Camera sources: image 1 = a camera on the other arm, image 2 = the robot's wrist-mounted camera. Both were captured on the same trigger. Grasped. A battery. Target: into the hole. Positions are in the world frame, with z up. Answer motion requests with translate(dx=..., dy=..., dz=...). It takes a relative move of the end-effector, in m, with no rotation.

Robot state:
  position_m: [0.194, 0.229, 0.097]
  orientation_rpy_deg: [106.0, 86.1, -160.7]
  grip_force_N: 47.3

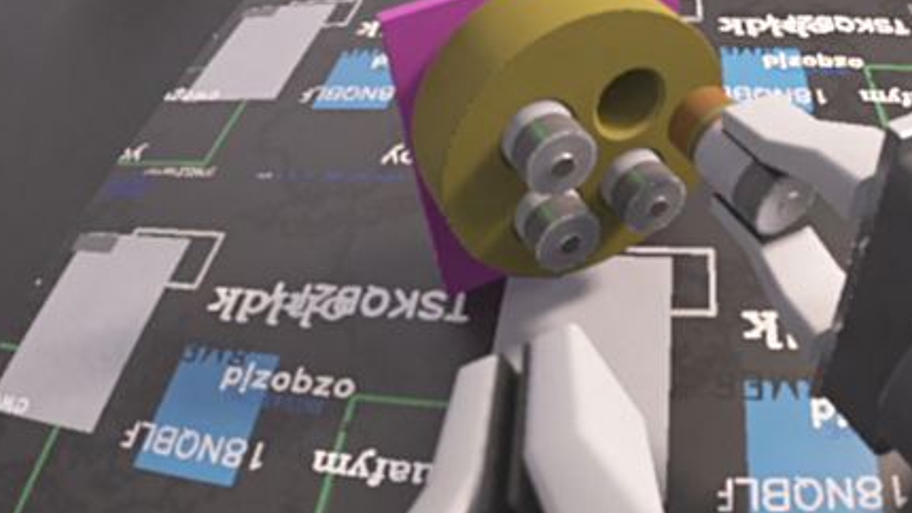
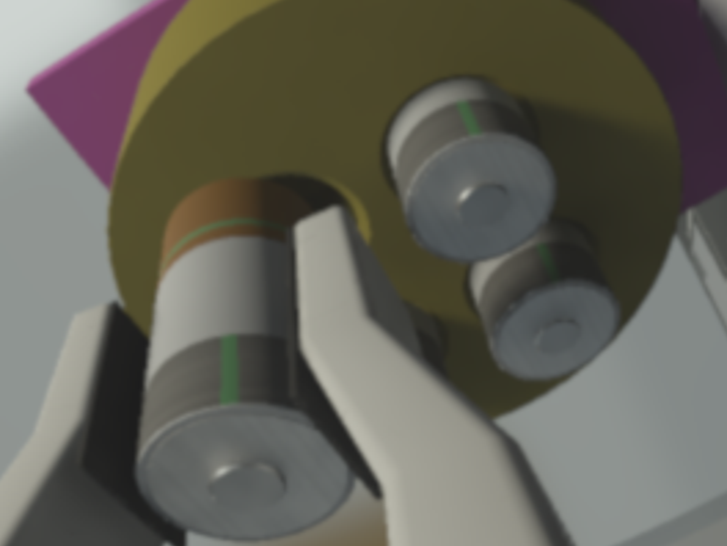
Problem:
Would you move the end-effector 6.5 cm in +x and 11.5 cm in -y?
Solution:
translate(dx=0.065, dy=-0.115, dz=0.000)
